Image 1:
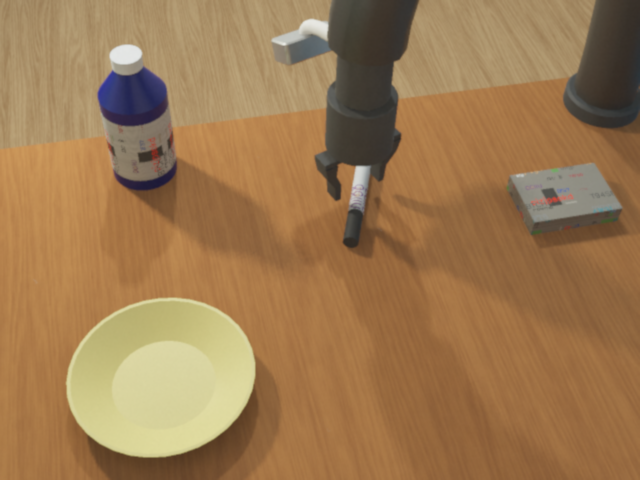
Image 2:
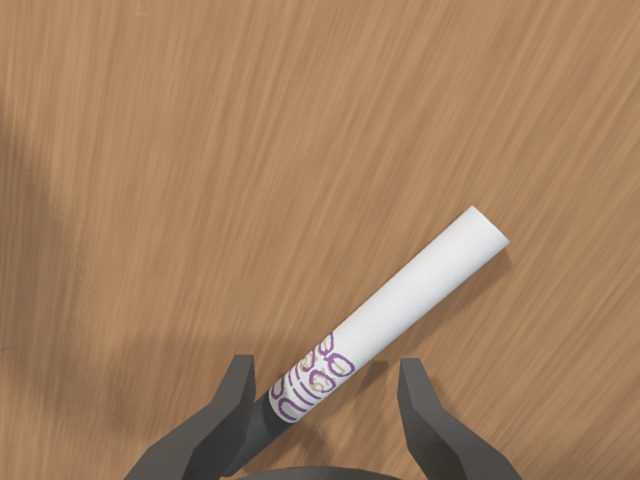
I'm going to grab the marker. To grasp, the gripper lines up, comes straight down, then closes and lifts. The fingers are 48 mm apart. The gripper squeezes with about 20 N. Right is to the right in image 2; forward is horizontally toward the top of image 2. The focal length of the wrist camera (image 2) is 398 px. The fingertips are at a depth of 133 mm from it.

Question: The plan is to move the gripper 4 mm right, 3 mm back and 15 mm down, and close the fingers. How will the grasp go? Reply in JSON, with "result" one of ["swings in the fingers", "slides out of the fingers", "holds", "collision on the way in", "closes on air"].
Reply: {"result": "holds"}

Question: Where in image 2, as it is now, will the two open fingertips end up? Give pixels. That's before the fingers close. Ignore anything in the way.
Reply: (273, 354) and (402, 357)

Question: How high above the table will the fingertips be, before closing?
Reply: 6 mm
